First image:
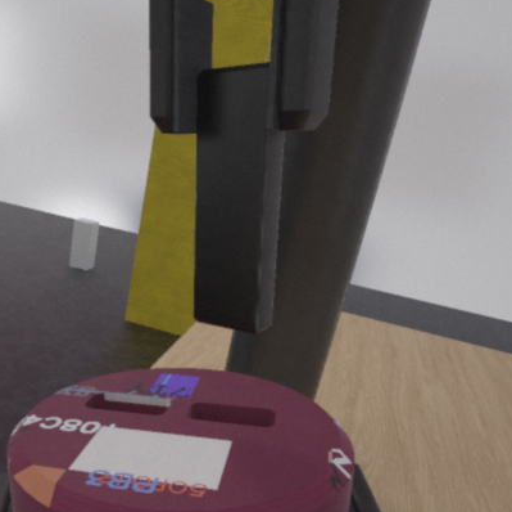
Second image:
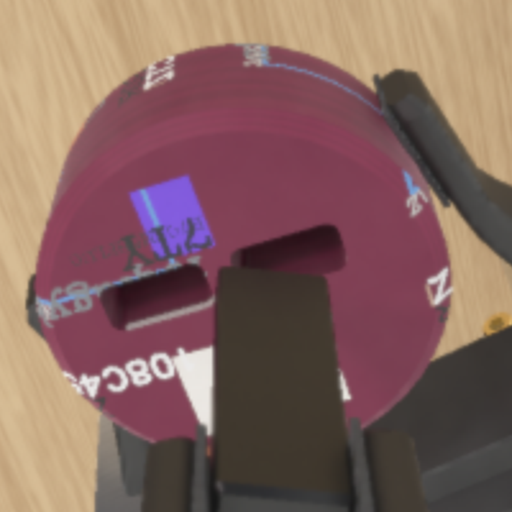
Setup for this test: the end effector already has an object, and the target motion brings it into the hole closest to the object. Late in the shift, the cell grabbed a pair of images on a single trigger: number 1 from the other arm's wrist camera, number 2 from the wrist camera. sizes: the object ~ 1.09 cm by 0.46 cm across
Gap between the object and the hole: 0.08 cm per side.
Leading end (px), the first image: x=231, y=325
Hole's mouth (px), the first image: x=231, y=414
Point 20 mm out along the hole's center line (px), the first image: x=237, y=274
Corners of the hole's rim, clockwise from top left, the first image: x=192, y=401, x=277, y=409, x=273, y=428, x=184, y=418
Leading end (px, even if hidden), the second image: x=270, y=287
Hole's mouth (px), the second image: x=288, y=259
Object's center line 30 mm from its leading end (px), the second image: x=281, y=491
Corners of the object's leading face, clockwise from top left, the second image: x=224, y=268, x=320, y=277, x=315, y=305, x=221, y=296
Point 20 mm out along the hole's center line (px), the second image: x=297, y=366
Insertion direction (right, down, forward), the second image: [0.04, -0.50, 0.87]
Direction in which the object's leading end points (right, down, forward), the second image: [0.04, -0.50, 0.87]
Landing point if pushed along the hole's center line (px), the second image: x=267, y=229
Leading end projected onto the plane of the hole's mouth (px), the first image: x=228, y=401

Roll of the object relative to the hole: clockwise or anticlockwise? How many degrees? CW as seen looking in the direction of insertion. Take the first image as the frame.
Clockwise, 25°

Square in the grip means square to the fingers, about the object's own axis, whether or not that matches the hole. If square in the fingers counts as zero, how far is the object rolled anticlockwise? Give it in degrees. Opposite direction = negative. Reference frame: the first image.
-10

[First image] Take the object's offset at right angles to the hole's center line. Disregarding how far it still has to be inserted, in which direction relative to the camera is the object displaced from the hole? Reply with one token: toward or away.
away

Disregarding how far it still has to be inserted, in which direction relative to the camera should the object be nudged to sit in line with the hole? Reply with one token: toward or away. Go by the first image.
toward
